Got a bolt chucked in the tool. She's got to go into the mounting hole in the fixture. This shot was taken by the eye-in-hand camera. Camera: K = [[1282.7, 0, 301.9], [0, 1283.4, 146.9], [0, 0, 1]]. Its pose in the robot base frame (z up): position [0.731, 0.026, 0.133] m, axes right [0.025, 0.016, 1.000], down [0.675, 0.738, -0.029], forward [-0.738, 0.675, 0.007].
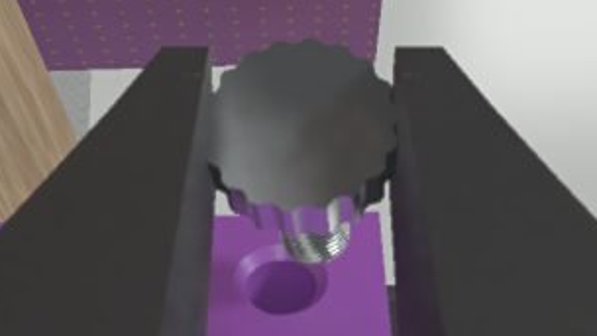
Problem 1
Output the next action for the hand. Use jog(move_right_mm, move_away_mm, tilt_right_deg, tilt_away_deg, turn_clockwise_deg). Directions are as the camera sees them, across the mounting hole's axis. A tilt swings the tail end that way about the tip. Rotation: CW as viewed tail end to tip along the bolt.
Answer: jog(-4.2, -0.1, 3, 19, 0)
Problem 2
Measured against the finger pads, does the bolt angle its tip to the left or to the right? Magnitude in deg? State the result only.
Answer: Right, 3.8°
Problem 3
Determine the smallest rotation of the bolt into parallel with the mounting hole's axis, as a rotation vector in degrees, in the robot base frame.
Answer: [-3, 0, -19]
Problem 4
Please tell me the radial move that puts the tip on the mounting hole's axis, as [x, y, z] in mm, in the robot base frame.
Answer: [0.1, 0.0, -4.2]
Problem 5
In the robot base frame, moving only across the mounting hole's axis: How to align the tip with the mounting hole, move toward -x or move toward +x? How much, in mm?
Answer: +x, 0.1 mm
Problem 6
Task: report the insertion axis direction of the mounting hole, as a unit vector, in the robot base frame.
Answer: [0.00, 1.00, 0.00]
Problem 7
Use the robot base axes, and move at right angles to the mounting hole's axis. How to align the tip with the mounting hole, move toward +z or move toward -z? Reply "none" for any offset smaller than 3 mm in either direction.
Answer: -z
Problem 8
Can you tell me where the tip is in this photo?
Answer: (315, 234)
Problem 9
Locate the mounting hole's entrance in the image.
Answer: (280, 279)
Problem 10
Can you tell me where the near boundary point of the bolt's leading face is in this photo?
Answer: (317, 265)
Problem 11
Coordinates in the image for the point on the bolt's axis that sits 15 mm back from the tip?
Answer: (307, 173)
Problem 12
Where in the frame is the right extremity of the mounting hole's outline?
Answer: (317, 278)
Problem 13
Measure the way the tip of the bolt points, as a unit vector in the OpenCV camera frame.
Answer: [0.07, 0.48, 0.88]
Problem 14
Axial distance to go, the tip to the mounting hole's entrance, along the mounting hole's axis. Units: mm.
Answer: 7.3 mm
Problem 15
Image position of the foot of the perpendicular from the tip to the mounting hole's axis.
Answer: (278, 236)
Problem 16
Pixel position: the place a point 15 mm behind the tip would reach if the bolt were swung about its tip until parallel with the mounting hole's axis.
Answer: (314, 136)
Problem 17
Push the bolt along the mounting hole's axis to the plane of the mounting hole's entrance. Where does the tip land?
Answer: (316, 277)
